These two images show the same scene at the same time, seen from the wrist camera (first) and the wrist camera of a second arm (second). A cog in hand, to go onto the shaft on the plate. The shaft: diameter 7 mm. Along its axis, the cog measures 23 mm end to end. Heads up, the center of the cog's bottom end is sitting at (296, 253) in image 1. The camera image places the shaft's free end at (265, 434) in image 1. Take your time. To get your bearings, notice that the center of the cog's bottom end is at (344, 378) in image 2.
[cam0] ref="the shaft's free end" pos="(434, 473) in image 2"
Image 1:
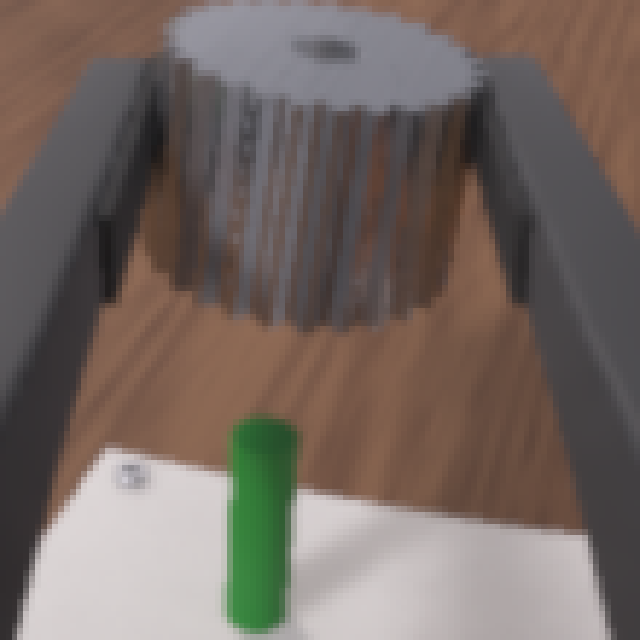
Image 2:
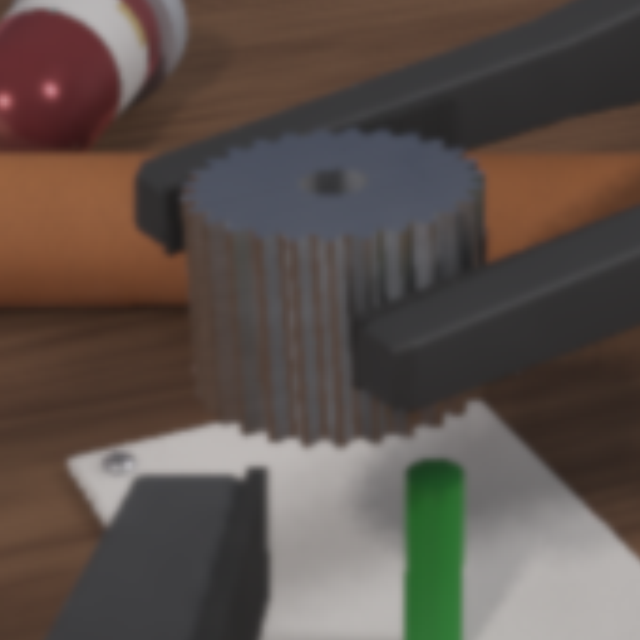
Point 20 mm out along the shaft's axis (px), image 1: (274, 266)
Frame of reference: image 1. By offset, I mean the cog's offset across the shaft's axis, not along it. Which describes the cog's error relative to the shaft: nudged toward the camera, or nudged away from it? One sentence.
It's nudged away from the camera.
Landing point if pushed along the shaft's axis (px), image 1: (288, 376)
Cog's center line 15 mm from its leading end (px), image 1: (315, 124)
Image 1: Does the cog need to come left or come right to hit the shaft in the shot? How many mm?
Left, 2.1 mm
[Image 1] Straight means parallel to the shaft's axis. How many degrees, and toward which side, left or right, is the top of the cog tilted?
4 degrees, right
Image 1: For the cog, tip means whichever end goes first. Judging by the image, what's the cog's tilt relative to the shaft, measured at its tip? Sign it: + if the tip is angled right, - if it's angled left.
-4°
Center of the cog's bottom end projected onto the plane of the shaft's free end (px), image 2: (344, 500)
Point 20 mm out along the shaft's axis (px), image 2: (436, 318)
